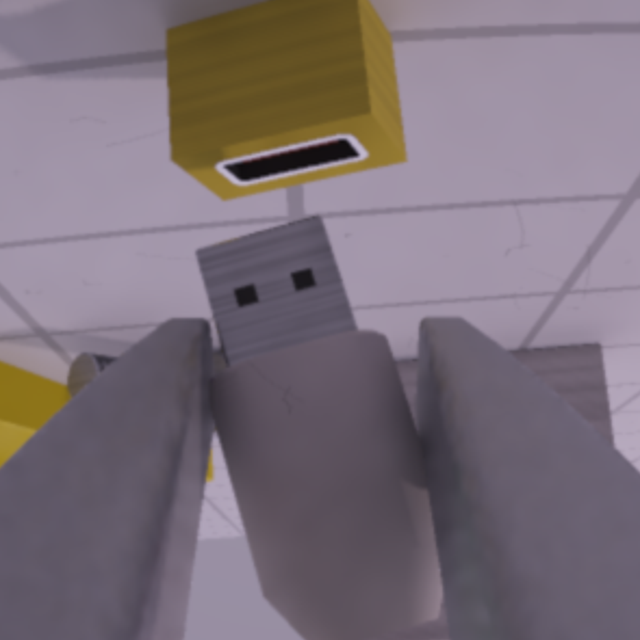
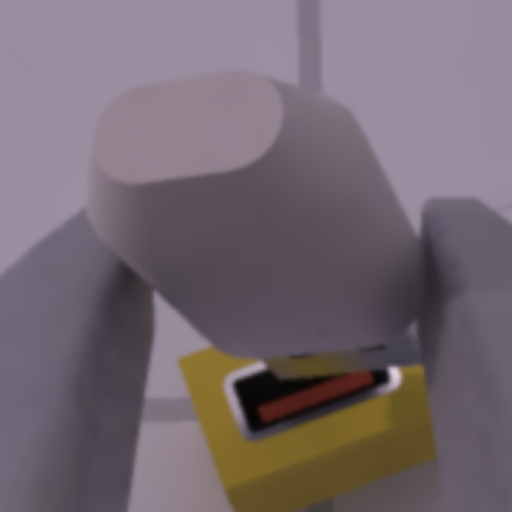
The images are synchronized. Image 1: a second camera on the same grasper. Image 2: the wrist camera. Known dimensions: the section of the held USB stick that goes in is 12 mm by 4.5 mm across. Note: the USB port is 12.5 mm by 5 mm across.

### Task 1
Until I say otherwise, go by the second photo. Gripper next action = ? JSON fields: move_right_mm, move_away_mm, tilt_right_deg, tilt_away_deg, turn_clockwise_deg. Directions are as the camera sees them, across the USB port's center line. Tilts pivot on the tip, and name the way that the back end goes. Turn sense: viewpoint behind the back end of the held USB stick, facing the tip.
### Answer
{"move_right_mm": -3.6, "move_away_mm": 0.2, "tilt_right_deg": 12, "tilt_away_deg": 0, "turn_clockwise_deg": -20}
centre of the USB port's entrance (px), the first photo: [291, 160]
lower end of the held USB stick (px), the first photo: [259, 239]
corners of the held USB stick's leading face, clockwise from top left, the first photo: [193, 248], [321, 213], [321, 231], [199, 265]
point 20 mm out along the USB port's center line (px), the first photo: [308, 364]
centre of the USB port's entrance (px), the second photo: [311, 381]
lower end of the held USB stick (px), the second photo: [352, 345]
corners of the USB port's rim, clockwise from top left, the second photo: [230, 381], [371, 329], [393, 382], [250, 435]
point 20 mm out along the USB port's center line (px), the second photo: [294, 286]
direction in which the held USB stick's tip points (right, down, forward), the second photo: [0.30, 0.35, 0.89]
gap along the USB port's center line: 7.7 mm
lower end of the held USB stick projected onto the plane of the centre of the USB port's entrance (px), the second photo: [355, 378]
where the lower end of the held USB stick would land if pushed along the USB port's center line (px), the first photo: [253, 164]
